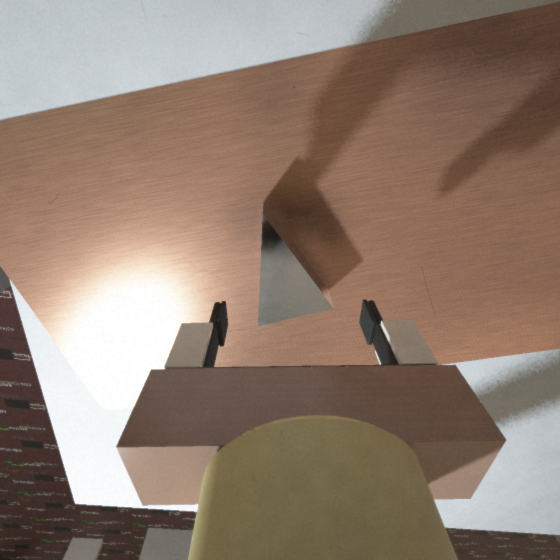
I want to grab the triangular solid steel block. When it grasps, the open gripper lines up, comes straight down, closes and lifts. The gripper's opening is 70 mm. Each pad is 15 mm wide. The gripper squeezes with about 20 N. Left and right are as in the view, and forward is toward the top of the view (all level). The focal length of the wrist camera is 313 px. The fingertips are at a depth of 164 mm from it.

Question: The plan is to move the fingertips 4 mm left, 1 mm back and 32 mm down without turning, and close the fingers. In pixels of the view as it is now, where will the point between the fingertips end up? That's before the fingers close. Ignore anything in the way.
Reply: (284, 281)

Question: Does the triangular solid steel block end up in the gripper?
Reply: Yes.
